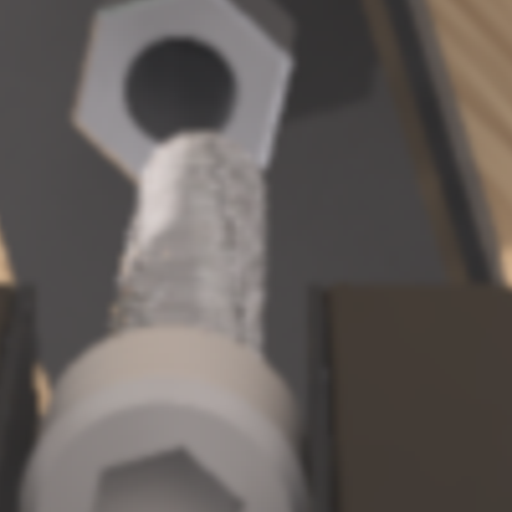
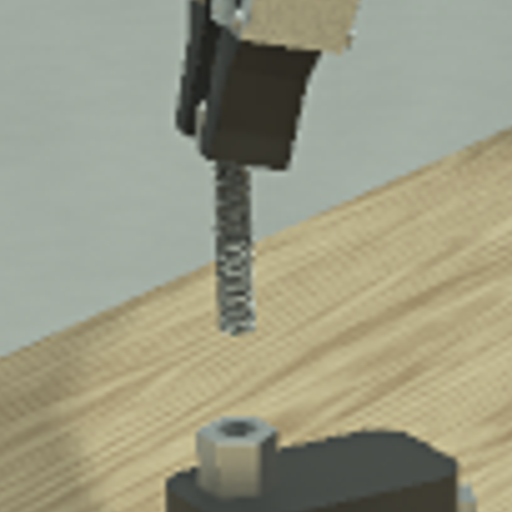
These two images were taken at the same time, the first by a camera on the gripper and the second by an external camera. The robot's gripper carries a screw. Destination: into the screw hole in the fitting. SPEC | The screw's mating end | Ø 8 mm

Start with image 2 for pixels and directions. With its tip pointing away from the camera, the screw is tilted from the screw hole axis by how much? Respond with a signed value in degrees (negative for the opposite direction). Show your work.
If it were straight, the screw would be seen about 71° from end-on
It's seen about 73° from end-on
Its back end leans 73 - 71 = 2° further from the camera, so its tip points nearer to the camera
Answer: -2
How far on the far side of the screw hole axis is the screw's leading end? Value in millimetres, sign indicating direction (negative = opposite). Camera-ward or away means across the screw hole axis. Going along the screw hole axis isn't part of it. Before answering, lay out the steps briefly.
Image 2: tip at [237, 330], screw hole at [237, 429]
Image 1: tip at [202, 191], screw hole at [180, 91]
Let g be the gap along the axis, d the offset away from image 2's camera, and s the offset to the right in image 2
s ≈ 0.3 mm
In image 2 it looks 19.9 mm out along the axis: 0.94 g + 0.35 d = 19.9
In image 1 it looks 3.3 mm across the axis (right is positive): 1.0 d + 0.08 s = 3.3
Solving: g = 20.0 mm, d = 3.3 mm
Answer: 3.3
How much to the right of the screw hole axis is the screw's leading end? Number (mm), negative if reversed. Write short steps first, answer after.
Tip at [237, 330], screw hole at [237, 429]
Gap along the axis ≈ 20.0 mm
Pushed straight in, it lands at [239, 423]
Its miss has a component of 1.7 px to the right
Scale that way ≈ 4.88 px/mm
Offset = 1.7 / 4.88 = 0.3 mm
Answer: 0.3
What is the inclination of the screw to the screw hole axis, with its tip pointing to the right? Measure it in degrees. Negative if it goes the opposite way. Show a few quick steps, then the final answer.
Tip at [237, 330]
30 mm back along its center line: [231, 185]
If it were straight, that would be at [233, 186]
The difference has a component of 2.1 px to the left
At about 5.03 px/mm, that's 2.1 / 5.03 = 0.4 mm
Its back end leans asin(0.4 / 30) = 1° that way, so its tip points to the right
Answer: 1
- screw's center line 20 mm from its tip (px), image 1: [189, 302]
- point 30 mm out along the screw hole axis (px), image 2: [234, 288]
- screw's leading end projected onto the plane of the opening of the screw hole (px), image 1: [222, 106]
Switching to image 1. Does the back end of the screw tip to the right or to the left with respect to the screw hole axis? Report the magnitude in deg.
2° right
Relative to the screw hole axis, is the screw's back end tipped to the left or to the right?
right
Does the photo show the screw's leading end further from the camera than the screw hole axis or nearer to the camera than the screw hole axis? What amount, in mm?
0.2 mm further
